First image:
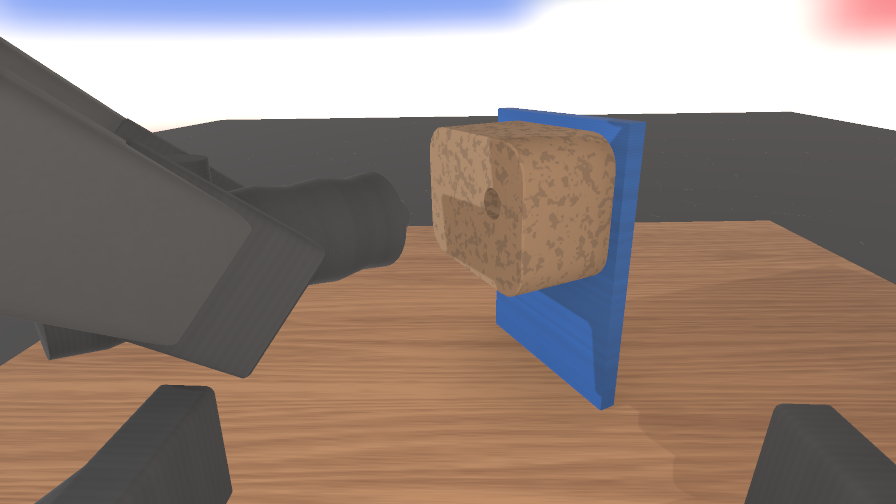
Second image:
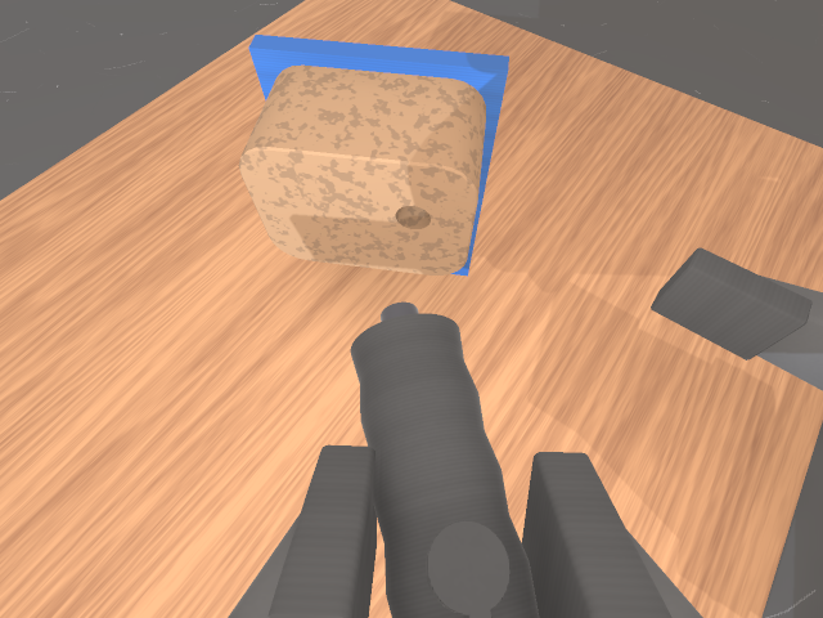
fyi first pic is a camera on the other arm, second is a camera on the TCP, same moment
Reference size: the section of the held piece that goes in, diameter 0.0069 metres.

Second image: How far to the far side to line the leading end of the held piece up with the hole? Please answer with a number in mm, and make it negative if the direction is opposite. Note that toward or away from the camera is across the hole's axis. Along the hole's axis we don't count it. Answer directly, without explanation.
1.3

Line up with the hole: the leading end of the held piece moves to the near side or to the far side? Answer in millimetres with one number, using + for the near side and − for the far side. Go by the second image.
-1.3

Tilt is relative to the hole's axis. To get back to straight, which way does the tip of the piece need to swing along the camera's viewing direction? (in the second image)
Toward the camera

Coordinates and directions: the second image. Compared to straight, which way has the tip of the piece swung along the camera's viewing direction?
Away from the camera

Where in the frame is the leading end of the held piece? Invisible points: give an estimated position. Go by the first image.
(399, 214)

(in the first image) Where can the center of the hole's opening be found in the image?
(492, 203)

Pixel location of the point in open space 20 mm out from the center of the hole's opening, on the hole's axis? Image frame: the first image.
(411, 217)

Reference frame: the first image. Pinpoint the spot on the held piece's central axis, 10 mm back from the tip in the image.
(360, 222)

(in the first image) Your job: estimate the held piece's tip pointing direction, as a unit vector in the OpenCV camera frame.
[0.70, -0.21, 0.69]

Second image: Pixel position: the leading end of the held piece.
(398, 312)

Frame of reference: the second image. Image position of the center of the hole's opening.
(413, 218)

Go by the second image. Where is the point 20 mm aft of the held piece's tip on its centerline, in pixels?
(422, 418)

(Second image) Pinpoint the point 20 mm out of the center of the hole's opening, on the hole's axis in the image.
(397, 301)

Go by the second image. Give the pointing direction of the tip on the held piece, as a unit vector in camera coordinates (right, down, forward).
[-0.20, -0.83, 0.53]

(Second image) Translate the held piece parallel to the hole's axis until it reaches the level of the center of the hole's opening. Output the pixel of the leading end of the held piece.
(416, 214)

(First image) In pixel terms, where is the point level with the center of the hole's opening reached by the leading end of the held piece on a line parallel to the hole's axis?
(493, 199)

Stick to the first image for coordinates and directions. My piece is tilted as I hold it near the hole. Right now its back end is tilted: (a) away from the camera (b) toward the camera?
b

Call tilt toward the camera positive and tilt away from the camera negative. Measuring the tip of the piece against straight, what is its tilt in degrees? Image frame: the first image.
-20.1°
